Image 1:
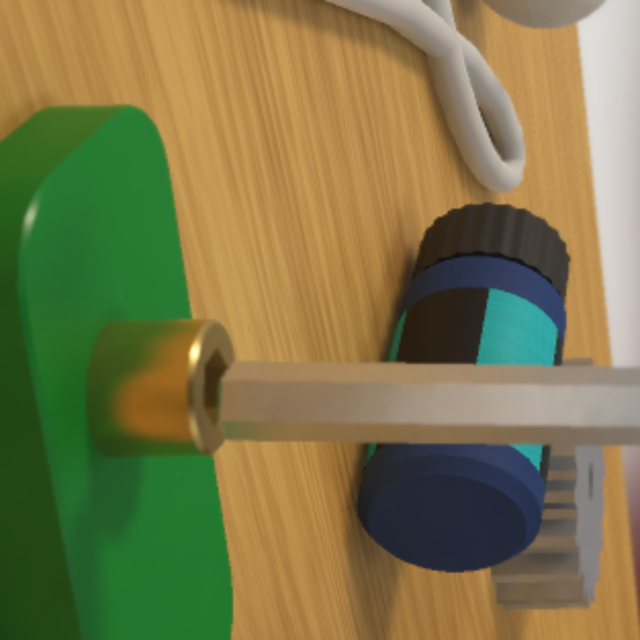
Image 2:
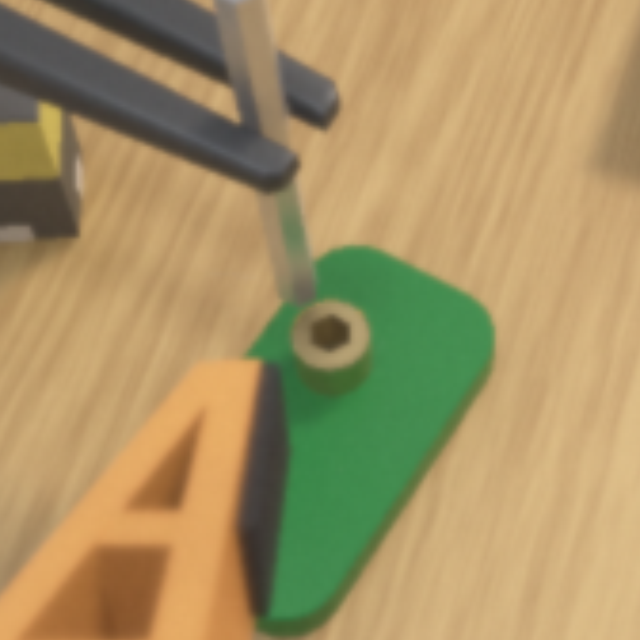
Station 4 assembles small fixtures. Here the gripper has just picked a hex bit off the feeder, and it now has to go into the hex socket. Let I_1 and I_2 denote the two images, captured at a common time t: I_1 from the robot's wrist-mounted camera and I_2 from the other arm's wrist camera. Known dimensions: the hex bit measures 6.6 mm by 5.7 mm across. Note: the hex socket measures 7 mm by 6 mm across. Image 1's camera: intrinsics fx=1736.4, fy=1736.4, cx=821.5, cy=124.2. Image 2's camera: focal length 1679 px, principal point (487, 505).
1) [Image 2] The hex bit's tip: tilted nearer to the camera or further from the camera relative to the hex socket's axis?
Further
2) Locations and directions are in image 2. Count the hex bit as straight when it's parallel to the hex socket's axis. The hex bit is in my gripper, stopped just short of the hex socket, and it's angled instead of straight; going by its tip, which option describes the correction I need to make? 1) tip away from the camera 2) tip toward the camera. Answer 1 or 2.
2
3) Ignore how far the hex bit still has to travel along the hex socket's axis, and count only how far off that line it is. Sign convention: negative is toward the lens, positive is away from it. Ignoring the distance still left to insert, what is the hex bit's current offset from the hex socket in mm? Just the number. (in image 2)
6
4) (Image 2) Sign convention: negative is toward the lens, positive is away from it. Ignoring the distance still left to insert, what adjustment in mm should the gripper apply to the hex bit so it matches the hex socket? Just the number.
-6
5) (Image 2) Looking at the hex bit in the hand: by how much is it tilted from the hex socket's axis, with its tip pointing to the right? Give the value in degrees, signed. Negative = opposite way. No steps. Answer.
1
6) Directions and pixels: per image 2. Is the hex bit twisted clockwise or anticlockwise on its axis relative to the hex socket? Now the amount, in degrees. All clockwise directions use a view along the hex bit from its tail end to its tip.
Anticlockwise, 1 degree
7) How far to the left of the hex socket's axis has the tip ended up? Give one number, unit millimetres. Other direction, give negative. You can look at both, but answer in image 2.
4
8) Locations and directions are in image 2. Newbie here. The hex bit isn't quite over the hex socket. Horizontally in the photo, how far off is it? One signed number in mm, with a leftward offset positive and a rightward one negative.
+4 mm
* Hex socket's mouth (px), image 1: (215, 386)
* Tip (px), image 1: (226, 400)
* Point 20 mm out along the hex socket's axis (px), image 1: (444, 381)
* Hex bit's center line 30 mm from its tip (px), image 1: (587, 405)
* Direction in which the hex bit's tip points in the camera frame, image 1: [-1.00, -0.02, -0.04]
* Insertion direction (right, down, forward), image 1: [-1.00, 0.02, -0.01]
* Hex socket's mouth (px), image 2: (330, 333)
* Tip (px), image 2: (298, 289)
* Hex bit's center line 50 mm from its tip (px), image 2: (258, 88)
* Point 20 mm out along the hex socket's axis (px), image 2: (320, 260)
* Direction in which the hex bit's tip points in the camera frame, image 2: [-0.01, 0.37, 0.93]
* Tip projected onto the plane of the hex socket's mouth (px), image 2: (300, 301)
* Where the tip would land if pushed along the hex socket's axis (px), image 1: (186, 401)
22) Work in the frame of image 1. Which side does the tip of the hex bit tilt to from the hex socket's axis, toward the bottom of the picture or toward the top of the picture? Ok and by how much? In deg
Up, 2 degrees
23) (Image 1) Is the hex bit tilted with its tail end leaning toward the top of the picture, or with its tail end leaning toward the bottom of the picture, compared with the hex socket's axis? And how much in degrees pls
Down, 2 degrees
